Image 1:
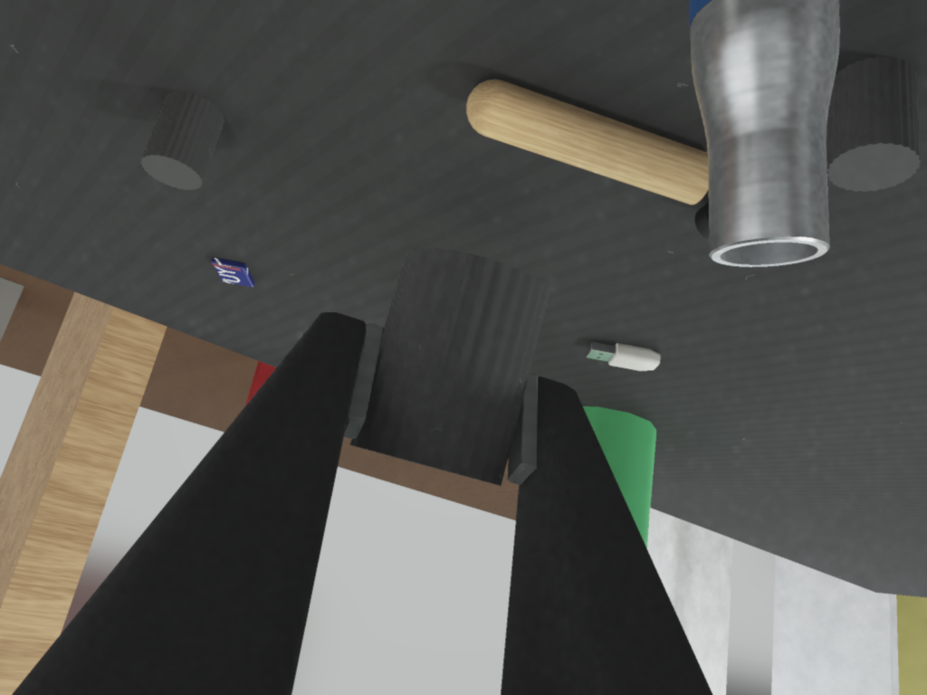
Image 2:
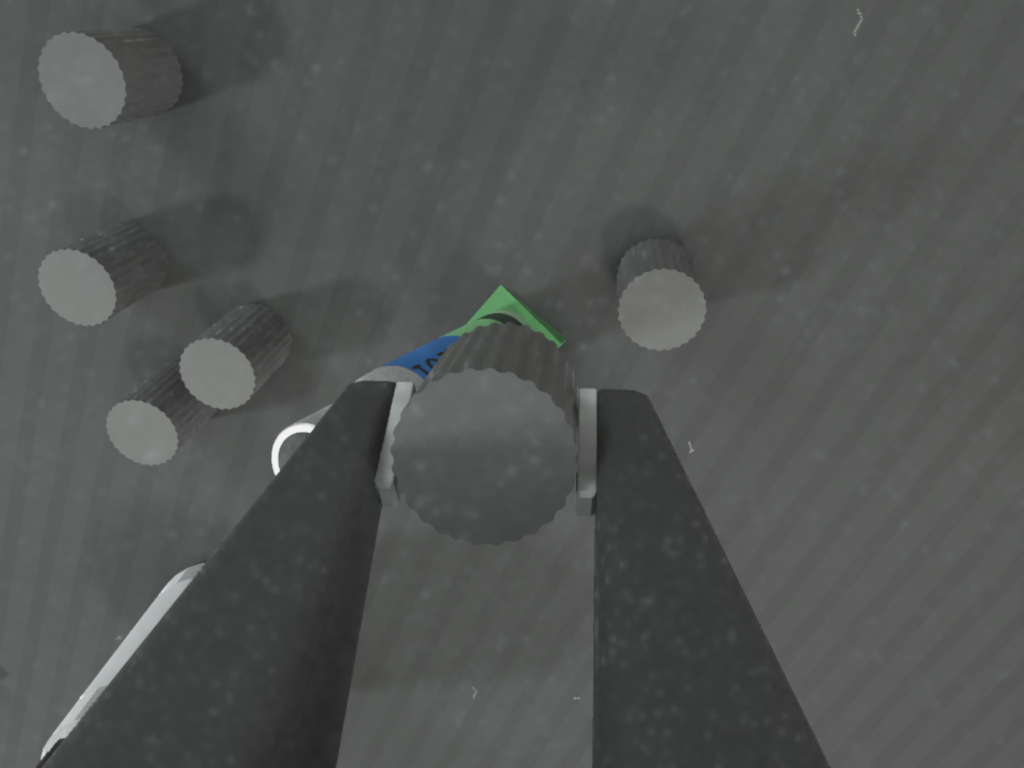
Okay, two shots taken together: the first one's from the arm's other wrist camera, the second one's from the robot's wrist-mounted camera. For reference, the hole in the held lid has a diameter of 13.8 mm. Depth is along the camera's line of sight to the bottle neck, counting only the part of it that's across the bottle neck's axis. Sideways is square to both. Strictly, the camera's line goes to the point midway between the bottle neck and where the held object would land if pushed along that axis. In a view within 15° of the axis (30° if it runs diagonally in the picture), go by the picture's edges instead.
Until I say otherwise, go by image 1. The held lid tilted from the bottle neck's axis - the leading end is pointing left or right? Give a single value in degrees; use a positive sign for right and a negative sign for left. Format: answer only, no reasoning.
+12

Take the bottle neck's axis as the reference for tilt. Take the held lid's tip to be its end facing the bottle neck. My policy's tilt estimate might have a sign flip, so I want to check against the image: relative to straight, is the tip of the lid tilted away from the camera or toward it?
The tip is tilted away from the camera.

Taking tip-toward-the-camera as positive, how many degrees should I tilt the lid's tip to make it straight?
6 degrees
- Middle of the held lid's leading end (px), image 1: (476, 277)
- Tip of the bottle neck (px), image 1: (767, 254)
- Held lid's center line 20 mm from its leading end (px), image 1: (434, 431)
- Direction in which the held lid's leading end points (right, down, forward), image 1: [0.26, -0.95, 0.17]
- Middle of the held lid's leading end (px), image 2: (504, 393)
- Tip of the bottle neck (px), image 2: (308, 465)
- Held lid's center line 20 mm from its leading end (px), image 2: (488, 445)
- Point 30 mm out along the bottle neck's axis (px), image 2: (164, 556)
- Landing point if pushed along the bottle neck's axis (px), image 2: (510, 388)
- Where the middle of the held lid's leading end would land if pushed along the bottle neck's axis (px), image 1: (477, 259)
